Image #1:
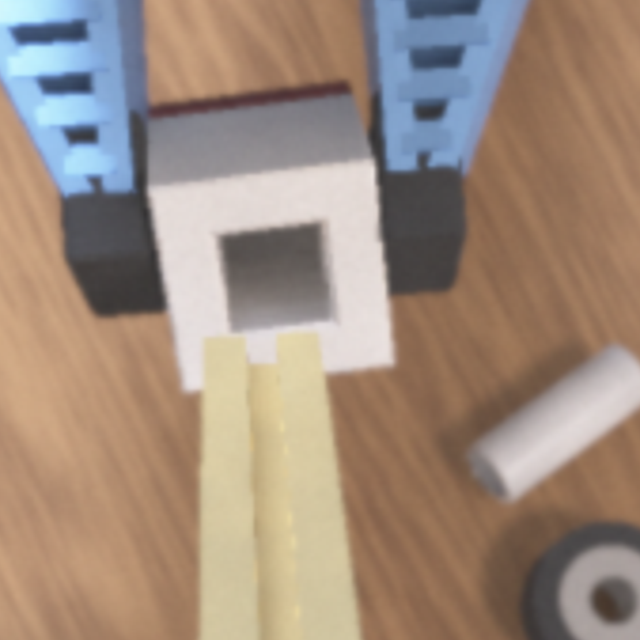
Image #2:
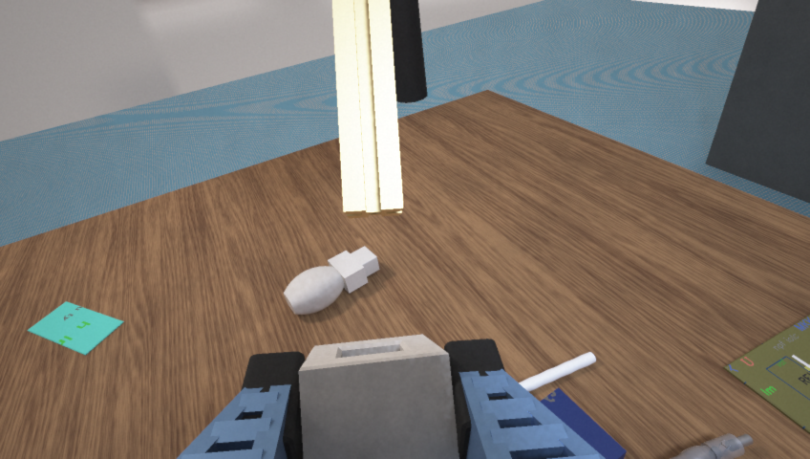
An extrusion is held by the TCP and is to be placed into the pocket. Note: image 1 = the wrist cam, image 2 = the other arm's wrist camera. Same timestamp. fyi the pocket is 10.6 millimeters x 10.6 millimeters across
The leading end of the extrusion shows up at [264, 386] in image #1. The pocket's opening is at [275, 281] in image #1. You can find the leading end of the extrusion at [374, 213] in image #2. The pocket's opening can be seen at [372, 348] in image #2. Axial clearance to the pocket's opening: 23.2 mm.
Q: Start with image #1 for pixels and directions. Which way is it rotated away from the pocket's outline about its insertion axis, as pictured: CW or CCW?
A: CW
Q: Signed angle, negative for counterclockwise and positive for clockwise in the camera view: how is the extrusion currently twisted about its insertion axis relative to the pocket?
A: 4°
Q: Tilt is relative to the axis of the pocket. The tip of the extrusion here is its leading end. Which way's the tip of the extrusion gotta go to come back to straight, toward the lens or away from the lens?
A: Toward
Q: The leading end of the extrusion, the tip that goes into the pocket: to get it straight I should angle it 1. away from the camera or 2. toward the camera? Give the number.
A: 2
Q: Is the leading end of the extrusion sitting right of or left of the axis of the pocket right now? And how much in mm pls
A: 2.3 mm left
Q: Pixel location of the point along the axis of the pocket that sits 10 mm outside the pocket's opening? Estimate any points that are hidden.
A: [281, 322]
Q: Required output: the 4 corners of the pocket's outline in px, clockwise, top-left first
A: [214, 237], [321, 223], [333, 323], [230, 336]
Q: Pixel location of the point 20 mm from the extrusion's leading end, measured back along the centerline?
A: [270, 493]
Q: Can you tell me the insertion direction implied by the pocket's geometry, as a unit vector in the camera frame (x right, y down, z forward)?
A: [-0.11, -0.56, 0.82]
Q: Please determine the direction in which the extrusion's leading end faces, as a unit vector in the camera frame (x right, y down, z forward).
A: [-0.08, -0.54, 0.84]
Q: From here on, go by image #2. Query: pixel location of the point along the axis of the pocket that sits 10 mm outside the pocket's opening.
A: [367, 289]
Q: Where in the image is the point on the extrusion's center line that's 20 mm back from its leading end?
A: [367, 105]
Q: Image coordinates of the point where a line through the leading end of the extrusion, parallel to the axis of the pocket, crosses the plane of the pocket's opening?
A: [385, 346]
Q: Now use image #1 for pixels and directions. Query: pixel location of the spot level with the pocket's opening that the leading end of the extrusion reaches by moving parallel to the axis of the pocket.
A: [252, 282]
